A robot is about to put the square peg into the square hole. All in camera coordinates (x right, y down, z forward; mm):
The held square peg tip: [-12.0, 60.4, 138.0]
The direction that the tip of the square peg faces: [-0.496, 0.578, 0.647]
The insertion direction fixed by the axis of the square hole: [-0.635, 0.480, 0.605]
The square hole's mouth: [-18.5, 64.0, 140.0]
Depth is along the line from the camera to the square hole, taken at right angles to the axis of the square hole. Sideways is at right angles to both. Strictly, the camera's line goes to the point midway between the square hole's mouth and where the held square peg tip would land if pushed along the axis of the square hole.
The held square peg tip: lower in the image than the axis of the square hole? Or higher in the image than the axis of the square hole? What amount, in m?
0.0003 m higher

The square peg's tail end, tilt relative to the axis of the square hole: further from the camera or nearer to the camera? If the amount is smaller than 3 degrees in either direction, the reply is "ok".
Nearer

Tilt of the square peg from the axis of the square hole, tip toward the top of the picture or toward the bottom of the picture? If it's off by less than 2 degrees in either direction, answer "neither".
Down

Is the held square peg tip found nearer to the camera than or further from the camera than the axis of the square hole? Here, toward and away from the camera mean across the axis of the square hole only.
Further
